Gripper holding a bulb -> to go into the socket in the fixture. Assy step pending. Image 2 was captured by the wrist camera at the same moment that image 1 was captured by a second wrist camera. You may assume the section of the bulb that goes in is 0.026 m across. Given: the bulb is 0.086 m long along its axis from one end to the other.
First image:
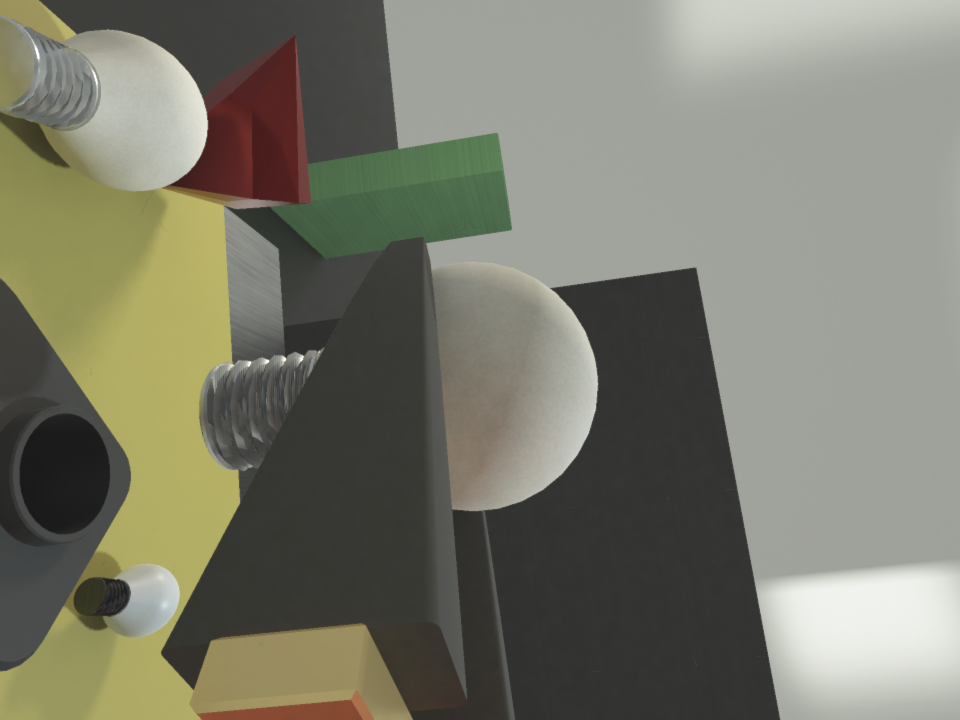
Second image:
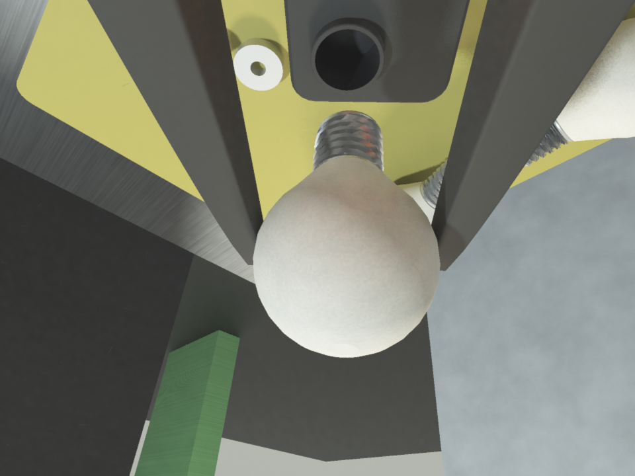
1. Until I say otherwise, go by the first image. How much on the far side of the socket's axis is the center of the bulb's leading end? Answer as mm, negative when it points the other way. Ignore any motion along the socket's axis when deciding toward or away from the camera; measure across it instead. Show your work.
The first image: leading end at x=226, y=417, socket at x=69, y=472
The second image: leading end at x=348, y=136, socket at x=347, y=61
Let g be the gap along the axis, d the offset away from the first image's camera, and s the offset downward in the first image
s ≈ -8.1 mm
In the first image it looks 31.2 mm out along the axis: 0.78 g + 0.63 d + 0.02 s = 31.2
In the second image it looks 1.6 mm across the axis (right is positive): -0.64 d - 0.77 s = 1.6
Solving: g = 34.4 mm, d = 7.2 mm
=> 7.2
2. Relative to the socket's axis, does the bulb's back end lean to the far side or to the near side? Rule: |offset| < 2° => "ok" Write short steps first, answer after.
If it were straight, the bulb would be seen about 63° from end-on
It's seen about 63° from end-on
Its back end leans 63 - 63 = 0°
=> ok
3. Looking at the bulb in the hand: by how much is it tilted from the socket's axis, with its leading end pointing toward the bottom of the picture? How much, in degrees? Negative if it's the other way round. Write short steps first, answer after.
Leading end at x=226, y=417
50 mm back along its center line: x=436, y=390
If it were straight, that would be at x=436, y=389
The difference has a component of 0.5 px toward the bottom of the picture
At about 4.41 px/mm, that's 0.5 / 4.41 = 0.1 mm
Its back end leans asin(0.1 / 50) = 0° that way
=> 0
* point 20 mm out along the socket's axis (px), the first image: x=152, y=462
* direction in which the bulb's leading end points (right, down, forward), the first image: [-0.99, 0.13, 0.09]
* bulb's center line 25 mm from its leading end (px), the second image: x=347, y=182
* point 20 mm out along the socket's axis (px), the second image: x=346, y=89
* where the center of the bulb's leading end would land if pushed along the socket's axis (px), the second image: x=350, y=84
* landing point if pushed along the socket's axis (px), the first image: x=88, y=435
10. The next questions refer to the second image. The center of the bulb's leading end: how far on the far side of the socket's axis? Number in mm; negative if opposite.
10.7
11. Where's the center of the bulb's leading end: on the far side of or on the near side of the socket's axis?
far side
